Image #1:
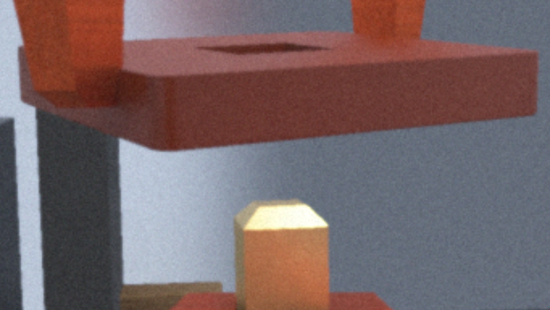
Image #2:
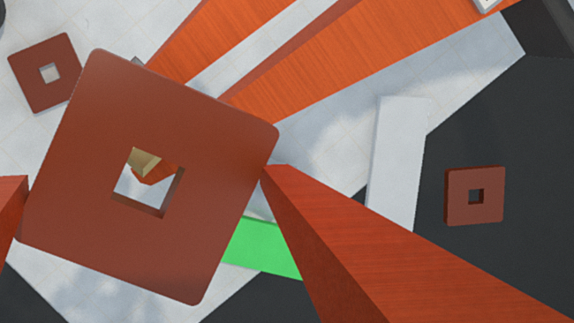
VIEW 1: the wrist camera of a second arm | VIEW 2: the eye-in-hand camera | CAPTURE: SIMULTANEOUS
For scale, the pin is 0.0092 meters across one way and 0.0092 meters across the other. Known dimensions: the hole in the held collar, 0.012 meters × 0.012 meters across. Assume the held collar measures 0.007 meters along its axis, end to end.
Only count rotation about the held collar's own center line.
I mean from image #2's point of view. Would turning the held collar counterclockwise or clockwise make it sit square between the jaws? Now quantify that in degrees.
26.1 degrees counterclockwise

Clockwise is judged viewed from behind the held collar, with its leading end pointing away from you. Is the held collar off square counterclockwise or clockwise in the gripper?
clockwise

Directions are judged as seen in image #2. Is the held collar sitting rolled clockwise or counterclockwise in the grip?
clockwise
